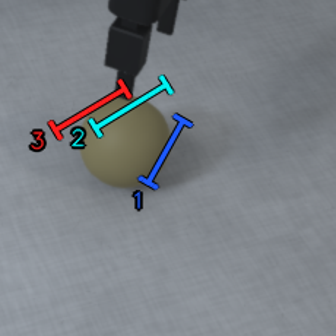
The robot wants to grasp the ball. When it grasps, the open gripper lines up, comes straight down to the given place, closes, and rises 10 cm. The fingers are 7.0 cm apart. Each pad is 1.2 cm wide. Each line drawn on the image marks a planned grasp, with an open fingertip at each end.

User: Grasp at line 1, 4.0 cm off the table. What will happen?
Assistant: It slips out as the fingers close.
